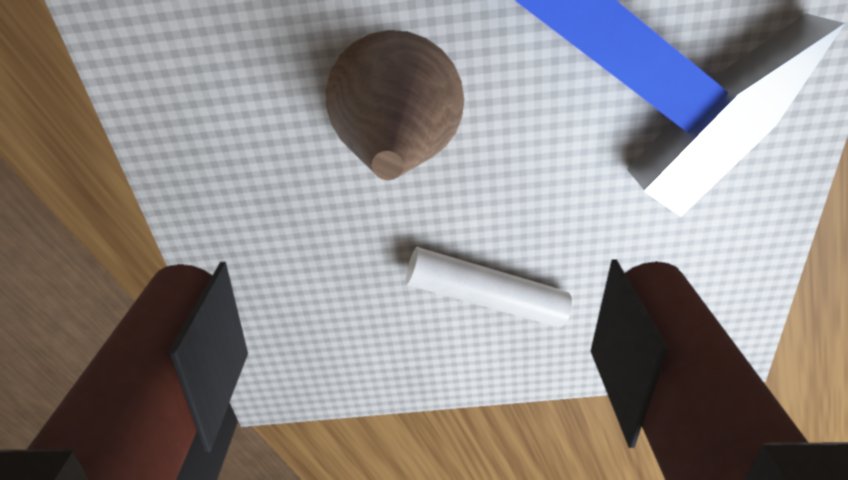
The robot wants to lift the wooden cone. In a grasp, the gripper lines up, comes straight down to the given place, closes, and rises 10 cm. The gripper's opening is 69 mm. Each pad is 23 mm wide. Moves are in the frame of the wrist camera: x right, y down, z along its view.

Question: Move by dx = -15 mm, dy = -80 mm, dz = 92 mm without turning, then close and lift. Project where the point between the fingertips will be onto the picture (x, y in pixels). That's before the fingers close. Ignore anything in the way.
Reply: (382, 58)

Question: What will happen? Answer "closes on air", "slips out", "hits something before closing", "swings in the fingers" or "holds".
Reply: closes on air
